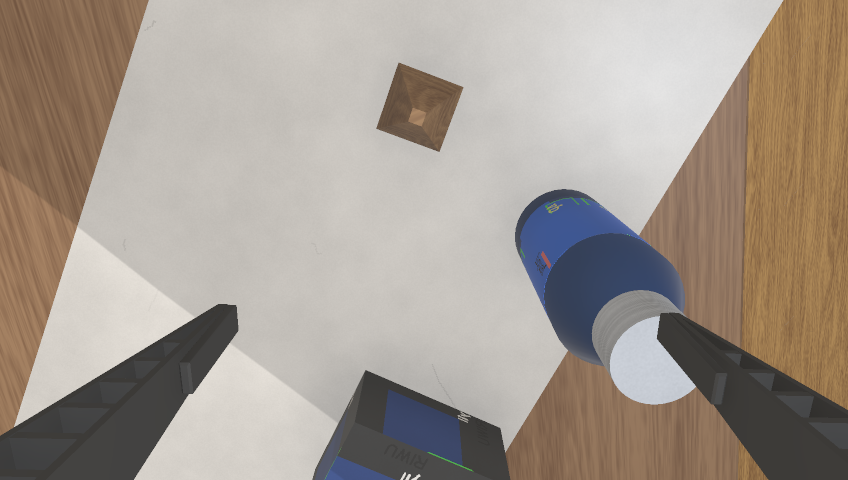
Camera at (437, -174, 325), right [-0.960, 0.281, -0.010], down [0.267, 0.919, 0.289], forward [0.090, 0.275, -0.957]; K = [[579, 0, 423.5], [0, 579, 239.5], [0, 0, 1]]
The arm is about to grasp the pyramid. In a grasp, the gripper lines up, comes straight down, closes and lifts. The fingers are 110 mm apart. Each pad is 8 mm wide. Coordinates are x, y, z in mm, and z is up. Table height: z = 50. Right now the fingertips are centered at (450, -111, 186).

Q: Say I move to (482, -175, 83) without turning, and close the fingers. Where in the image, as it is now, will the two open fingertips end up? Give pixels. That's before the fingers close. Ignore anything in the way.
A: (186, 91) and (456, 96)

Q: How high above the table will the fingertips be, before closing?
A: 33 mm

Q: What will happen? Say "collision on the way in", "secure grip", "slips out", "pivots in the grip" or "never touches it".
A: secure grip
